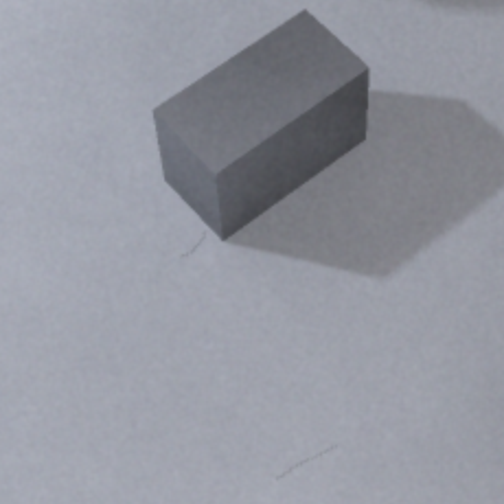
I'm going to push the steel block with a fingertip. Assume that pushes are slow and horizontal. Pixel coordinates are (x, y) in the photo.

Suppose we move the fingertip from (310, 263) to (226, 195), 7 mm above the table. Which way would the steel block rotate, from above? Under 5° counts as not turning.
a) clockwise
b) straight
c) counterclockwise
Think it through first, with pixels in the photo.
In the photo, it goes mostly left.
The center of mass is at (264, 125). Projected to the push's height, it's at (265, 147).
The push's line passes below the center of mass.
Pushing left, below the center of mass, turns it clockwise.
Answer: a
